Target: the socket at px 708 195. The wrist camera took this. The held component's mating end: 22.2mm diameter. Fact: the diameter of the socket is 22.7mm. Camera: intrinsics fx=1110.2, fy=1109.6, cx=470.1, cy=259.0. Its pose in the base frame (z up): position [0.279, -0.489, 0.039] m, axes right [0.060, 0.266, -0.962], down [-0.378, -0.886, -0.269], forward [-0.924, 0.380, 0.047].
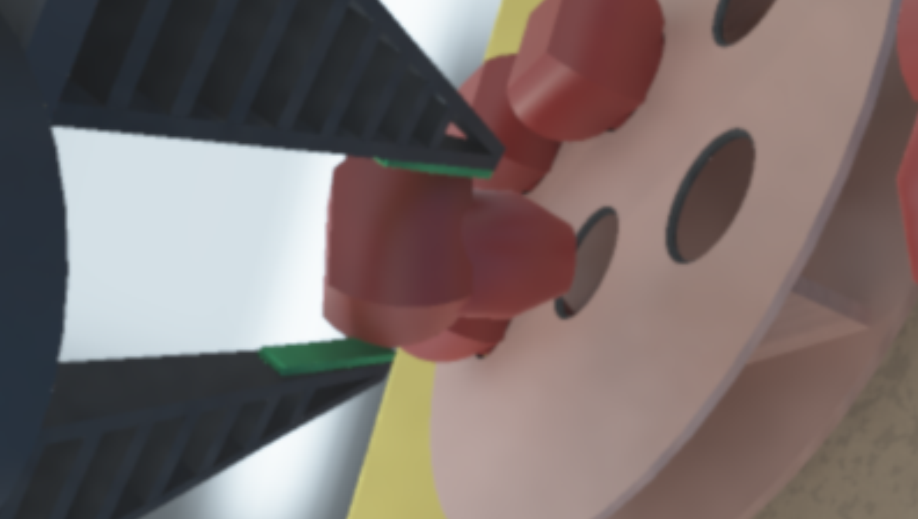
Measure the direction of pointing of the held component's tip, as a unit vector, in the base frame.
[-0.12, 0.28, -0.95]
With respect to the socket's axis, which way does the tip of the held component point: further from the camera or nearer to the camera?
nearer
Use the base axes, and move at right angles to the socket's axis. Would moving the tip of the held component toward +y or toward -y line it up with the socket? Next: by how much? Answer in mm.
+y, 11.2 mm
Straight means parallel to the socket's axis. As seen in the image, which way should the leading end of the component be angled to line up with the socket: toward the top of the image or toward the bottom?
bottom
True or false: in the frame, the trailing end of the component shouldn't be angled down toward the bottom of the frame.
True
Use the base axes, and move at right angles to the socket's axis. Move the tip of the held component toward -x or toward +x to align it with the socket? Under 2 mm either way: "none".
+x
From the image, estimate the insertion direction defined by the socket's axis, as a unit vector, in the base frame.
[-0.34, 0.00, -0.94]
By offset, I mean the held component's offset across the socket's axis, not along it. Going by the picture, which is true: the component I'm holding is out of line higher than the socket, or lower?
lower
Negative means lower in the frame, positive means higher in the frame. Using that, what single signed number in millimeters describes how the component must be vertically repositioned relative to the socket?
+19.8 mm
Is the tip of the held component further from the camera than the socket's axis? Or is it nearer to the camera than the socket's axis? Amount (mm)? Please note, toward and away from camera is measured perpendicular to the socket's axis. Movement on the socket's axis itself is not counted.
further, 13.0 mm
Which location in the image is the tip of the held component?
(567, 258)
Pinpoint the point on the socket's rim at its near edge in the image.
(738, 205)
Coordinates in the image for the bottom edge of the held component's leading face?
(563, 292)
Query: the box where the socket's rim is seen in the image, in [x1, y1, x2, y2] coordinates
[668, 133, 751, 258]
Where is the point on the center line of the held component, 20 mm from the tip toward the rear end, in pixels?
(454, 252)
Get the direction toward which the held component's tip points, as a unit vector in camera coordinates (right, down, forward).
[0.98, 0.06, 0.17]
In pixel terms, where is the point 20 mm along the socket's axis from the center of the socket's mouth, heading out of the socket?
(605, 146)
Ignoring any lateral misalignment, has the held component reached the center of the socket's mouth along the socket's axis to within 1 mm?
no
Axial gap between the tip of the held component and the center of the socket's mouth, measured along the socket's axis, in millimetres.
13.0 mm
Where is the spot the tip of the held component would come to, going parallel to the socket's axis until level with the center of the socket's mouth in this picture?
(629, 286)
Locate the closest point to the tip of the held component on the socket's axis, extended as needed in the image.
(642, 164)
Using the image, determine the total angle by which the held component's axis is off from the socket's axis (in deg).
21 degrees
